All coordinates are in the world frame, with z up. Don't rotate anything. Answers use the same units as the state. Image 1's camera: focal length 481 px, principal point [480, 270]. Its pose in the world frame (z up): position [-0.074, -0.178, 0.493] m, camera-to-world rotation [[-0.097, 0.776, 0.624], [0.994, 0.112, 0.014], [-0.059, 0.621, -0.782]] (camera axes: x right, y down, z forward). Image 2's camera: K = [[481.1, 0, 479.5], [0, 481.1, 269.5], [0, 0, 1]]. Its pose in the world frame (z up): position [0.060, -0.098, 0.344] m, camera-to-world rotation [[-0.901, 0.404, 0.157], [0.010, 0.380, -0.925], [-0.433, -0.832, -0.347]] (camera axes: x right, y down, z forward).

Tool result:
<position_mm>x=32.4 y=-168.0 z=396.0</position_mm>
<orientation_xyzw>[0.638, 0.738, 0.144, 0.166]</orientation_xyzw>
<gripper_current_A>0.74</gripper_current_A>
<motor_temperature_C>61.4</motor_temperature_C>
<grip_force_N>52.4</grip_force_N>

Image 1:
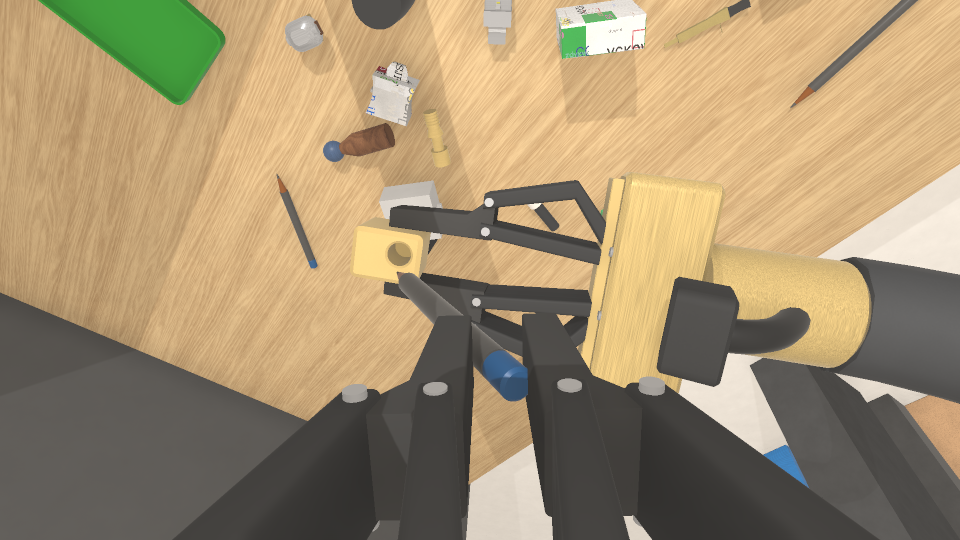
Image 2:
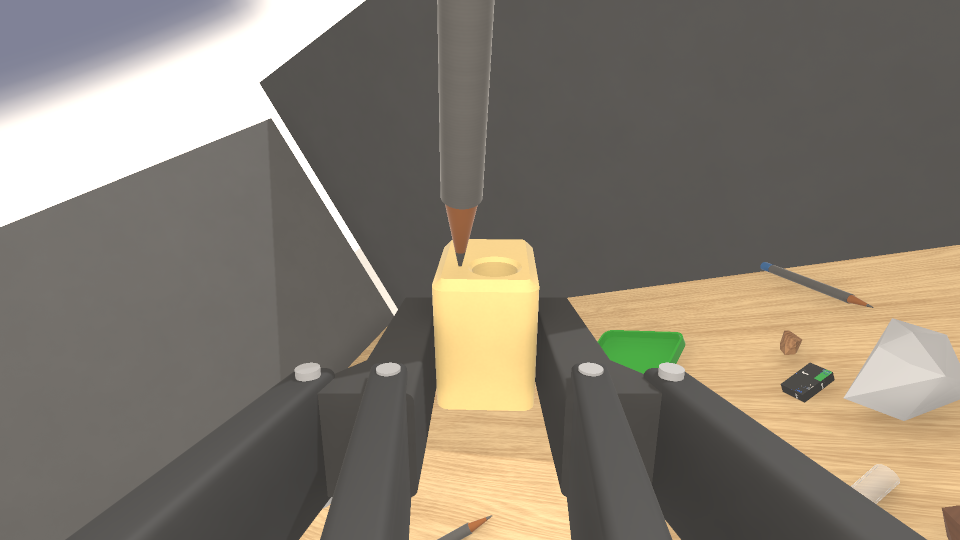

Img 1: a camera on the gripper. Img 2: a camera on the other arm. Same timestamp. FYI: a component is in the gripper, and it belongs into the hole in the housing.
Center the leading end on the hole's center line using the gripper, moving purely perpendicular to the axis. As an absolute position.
x=24.1 y=-168.0 z=392.1
